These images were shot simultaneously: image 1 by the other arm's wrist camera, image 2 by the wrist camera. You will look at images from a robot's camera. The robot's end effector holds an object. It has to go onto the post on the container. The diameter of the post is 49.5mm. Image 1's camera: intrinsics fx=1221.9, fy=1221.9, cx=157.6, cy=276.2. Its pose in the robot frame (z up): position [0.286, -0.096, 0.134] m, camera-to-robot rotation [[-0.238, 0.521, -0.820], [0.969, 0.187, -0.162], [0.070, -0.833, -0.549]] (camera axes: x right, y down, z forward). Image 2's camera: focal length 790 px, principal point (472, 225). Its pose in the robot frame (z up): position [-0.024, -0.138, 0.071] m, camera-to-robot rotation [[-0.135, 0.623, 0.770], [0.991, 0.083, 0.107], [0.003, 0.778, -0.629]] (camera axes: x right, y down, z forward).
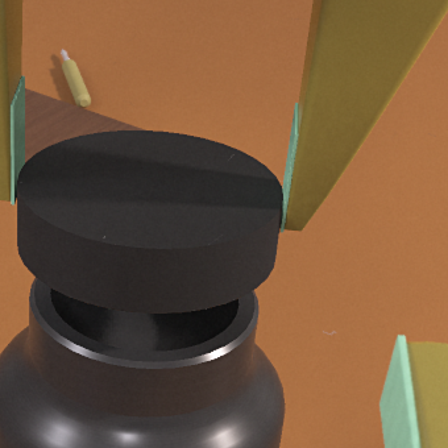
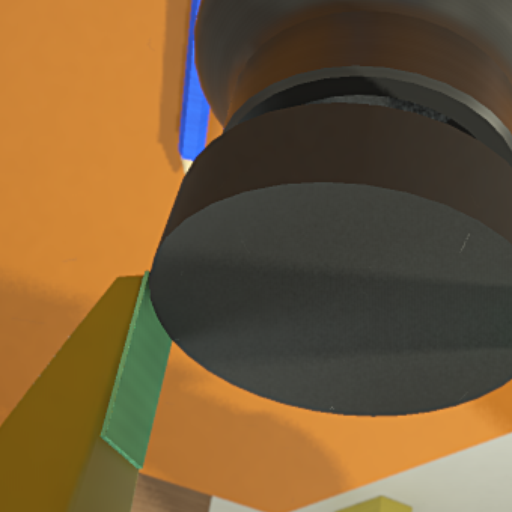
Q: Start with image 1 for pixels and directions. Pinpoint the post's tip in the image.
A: (145, 294)
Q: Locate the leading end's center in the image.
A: (146, 245)
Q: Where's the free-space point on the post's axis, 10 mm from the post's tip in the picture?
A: (148, 255)
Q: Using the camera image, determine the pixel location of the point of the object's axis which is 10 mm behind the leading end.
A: (149, 203)
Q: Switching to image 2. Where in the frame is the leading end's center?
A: (363, 242)
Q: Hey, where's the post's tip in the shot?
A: (373, 190)
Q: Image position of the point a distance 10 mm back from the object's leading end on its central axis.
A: (356, 295)
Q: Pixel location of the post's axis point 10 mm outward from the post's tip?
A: (368, 239)
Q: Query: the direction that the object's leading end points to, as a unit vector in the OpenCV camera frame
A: [0.01, -0.74, 0.67]
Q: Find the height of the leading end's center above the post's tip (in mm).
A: 11.6
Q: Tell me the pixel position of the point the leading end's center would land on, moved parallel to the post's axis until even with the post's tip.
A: (369, 185)
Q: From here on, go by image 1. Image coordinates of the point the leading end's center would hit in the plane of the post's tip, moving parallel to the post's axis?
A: (143, 291)
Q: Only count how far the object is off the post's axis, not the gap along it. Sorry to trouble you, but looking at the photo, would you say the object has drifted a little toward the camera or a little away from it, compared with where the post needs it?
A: away
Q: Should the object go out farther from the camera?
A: No
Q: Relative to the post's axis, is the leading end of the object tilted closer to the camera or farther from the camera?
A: Closer
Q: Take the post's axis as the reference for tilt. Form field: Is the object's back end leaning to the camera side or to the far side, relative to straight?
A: The back end leans 3° to the far side.
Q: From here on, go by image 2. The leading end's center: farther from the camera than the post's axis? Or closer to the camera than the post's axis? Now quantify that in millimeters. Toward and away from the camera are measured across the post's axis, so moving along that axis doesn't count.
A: 1.2 mm closer
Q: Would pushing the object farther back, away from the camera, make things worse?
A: No
